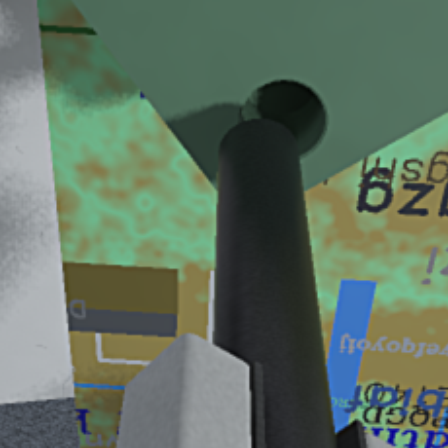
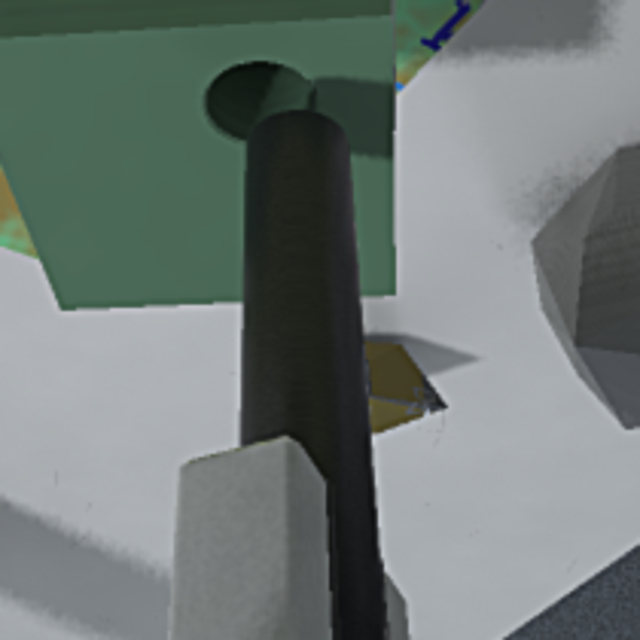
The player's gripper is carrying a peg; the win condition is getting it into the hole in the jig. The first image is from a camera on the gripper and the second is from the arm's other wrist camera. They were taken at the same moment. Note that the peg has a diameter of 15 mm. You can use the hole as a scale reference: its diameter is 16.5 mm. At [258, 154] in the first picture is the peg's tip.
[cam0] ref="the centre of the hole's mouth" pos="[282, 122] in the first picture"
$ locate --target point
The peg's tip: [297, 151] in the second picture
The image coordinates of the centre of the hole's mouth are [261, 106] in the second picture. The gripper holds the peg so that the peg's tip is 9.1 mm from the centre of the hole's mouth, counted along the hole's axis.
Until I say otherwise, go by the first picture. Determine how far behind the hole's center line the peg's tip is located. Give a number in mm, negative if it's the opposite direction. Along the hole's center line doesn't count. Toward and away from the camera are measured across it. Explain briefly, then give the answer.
The first picture: tip at [258, 154], hole at [282, 122]
The second picture: tip at [297, 151], hole at [261, 106]
Let g be the gap along the axis, d the offset away from the first picture's camera, and s the offset to the right in the first picture
s ≈ -4.8 mm
In the first picture it looks 5.6 mm out along the axis: 0.39 g + 0.92 d + 0.04 s = 5.6
In the second picture it looks 6.2 mm out along the axis: 0.69 g - 0.66 d - 0.29 s = 6.2
Solving: g = 9.2 mm, d = 2.4 mm
Final answer: 2.4

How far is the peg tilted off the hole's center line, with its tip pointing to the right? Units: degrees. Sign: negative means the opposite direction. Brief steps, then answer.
Tip at [258, 154]
50 mm back along its center line: [268, 350]
If it were straight, that would be at [257, 322]
The difference has a component of 10.0 px to the right
At about 7.57 px/mm, that's 10.0 / 7.57 = 1.3 mm
Its rear end leans asin(1.3 / 50) = 1° that way, so its tip points to the left
Final answer: -1

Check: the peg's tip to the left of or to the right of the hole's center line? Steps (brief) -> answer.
Tip at [258, 154], hole at [282, 122]
Gap along the axis ≈ 9.1 mm
Pushed straight in, it lands at [258, 134]
Its miss has a component of 24.5 px to the left
Scale that way ≈ 5.14 px/mm
Offset = 24.5 / 5.14 = 4.8 mm
Final answer: Left

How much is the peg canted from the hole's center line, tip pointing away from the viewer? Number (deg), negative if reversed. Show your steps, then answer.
If it were straight, the peg would be seen about 26° from end-on
It's seen about 31° from end-on
Its rear end leans 31 - 26 = 5° away from the viewer, so its tip points toward the viewer
Final answer: -5

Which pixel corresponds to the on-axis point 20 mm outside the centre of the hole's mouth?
[285, 169]

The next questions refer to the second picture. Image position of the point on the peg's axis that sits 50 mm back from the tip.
[305, 439]

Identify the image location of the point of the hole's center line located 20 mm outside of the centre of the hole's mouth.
[258, 208]

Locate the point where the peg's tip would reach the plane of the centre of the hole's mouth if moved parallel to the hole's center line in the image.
[297, 106]

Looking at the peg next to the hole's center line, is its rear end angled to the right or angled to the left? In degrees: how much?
Right, 1°

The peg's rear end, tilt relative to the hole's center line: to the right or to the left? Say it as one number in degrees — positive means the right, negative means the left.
1
